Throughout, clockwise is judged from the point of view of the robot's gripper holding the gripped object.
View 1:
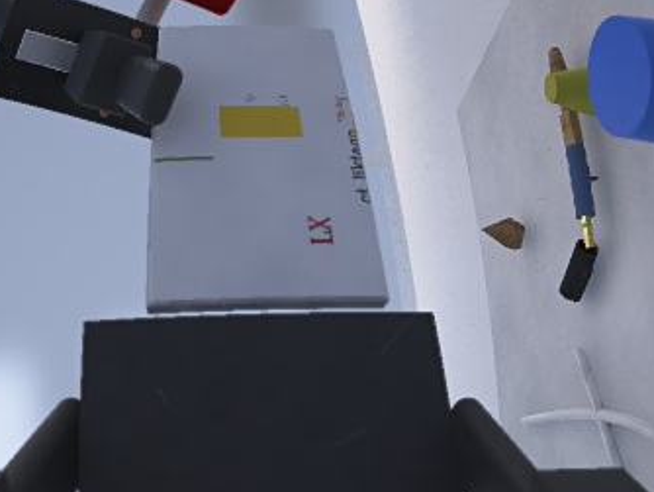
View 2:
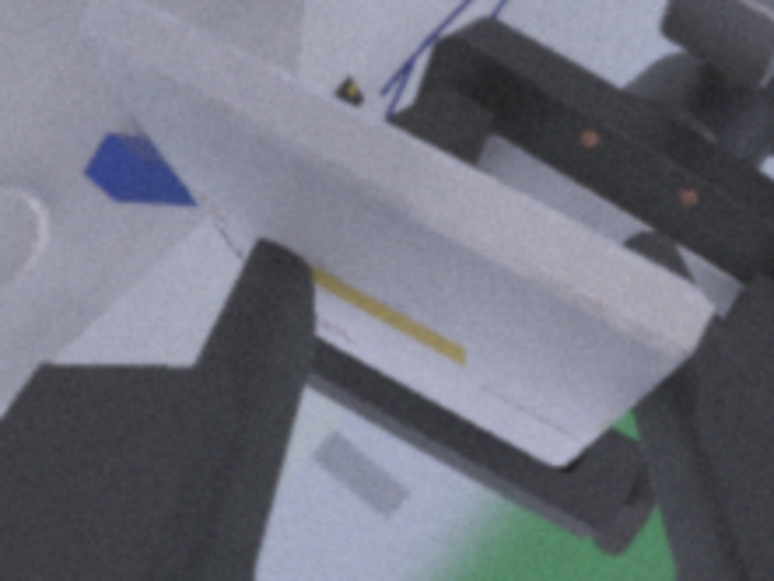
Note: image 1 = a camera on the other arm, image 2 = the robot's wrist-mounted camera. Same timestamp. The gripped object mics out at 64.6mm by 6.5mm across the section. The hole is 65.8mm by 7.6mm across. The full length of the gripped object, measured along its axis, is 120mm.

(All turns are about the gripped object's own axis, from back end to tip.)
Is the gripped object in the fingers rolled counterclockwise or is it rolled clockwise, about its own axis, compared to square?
Clockwise
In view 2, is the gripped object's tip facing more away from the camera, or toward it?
Away
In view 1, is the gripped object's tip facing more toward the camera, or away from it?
Toward
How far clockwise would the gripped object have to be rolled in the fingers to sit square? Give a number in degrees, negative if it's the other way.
-29
